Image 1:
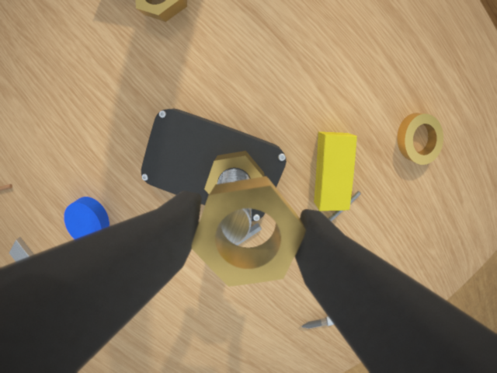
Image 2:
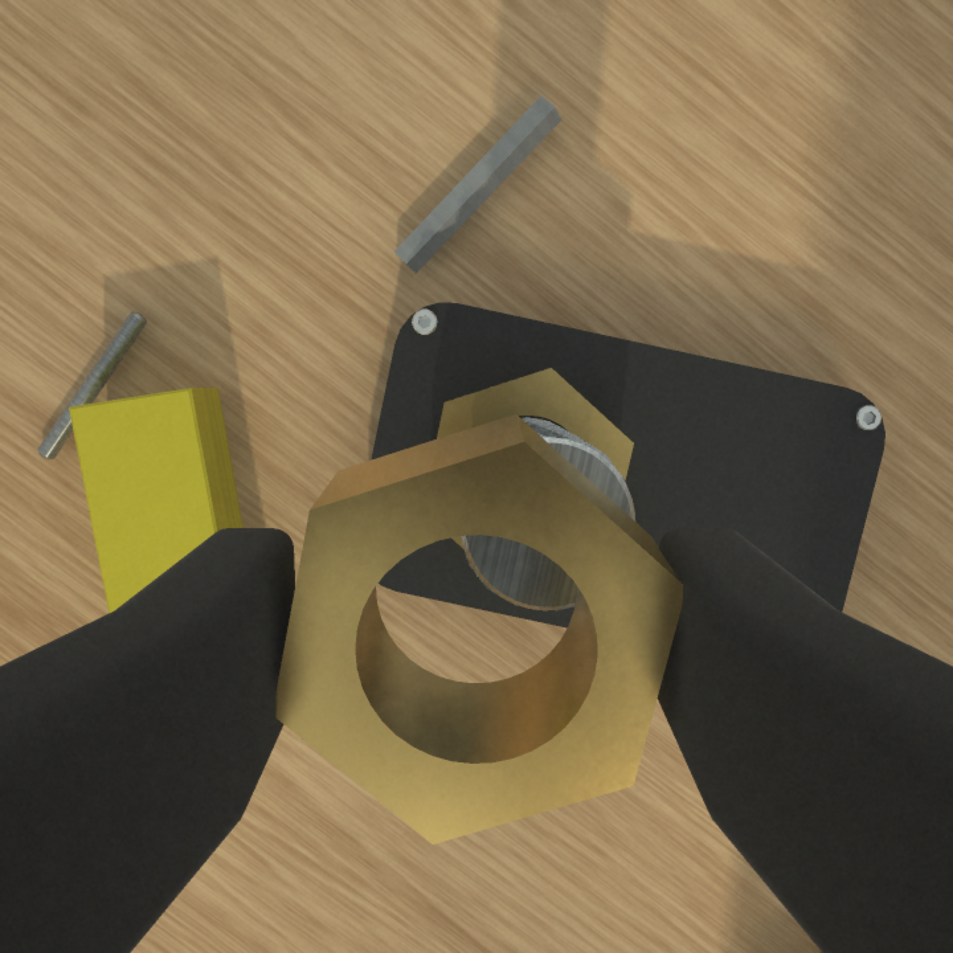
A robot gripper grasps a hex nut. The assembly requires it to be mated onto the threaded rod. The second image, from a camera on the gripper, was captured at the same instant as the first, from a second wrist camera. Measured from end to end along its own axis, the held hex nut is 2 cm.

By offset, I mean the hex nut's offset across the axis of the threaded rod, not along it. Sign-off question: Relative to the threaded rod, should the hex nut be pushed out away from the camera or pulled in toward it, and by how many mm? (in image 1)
Out away from the camera, 6.3 mm
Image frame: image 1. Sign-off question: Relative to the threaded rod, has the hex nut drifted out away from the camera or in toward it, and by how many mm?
In toward the camera, 6.3 mm
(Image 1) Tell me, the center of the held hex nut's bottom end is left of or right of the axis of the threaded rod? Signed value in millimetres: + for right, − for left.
9.6
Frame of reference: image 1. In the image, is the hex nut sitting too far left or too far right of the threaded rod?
Right
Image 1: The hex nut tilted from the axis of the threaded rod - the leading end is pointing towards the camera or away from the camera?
away
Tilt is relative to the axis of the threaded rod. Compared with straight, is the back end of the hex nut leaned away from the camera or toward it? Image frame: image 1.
Toward the camera
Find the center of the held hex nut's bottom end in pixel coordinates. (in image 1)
(248, 222)
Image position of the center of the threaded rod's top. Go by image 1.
(227, 224)
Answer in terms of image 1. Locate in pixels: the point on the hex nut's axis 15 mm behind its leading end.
(248, 234)
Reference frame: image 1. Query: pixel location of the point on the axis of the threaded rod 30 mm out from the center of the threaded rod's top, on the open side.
(221, 258)
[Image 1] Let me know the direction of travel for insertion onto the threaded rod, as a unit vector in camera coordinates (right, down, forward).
[0.01, -0.30, 0.95]
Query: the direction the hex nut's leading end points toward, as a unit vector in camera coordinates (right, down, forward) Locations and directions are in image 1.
[0.00, -0.20, 0.98]
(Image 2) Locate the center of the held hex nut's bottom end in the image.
(476, 589)
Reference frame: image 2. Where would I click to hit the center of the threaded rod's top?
(548, 525)
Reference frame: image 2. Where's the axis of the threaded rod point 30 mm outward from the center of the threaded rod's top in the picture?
(567, 569)
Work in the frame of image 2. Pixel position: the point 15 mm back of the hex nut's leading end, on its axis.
(476, 633)
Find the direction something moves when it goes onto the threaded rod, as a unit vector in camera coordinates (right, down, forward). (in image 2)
[0.01, -0.10, 1.00]
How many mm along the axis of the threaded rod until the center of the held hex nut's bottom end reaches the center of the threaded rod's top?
8.5 mm
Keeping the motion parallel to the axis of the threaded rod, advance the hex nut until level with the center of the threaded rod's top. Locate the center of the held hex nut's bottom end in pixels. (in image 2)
(477, 575)
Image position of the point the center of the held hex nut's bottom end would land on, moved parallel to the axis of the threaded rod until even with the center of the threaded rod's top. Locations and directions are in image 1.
(248, 214)
